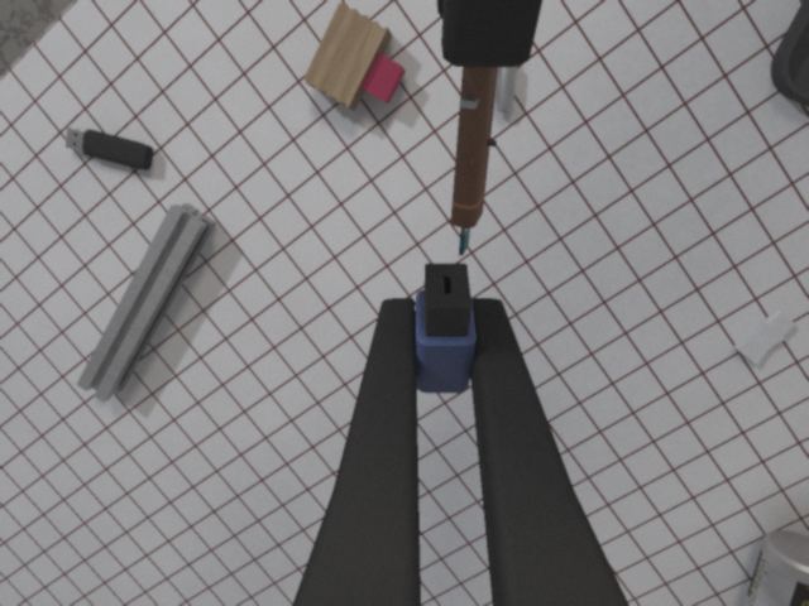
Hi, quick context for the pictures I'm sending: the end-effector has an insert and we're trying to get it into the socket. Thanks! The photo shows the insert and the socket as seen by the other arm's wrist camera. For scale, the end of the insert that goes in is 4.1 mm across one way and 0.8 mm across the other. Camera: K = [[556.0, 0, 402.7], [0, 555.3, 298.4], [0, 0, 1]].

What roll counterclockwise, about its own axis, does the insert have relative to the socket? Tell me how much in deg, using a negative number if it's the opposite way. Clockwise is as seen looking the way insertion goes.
-22
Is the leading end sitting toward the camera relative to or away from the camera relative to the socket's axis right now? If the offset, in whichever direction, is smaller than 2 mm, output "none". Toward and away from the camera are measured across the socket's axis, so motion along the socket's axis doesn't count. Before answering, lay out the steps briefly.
Leading end at x=463, y=249, socket at x=447, y=284
Gap along the axis ≈ 5.4 mm
Pushed straight in, it lands at x=461, y=272
Its miss has a component of 13.6 px away from the camera
Scale that way ≈ 3.97 px/mm
Offset = 13.6 / 3.97 = 3.4 mm
=> away
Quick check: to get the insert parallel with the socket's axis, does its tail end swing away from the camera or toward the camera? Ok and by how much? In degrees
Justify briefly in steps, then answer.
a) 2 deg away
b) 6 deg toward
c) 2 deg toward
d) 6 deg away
If it were straight, the insert would be seen about 48° from end-on
It's seen about 54° from end-on
Its tail end leans 54 - 48 = 6° away from the camera, so its leading end points toward the camera
=> b
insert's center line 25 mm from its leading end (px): x=477, y=107
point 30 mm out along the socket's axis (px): x=460, y=130
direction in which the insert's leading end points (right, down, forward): [0.00, 0.75, 0.66]
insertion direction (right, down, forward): [0.00, 0.68, 0.73]
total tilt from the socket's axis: 6 deg
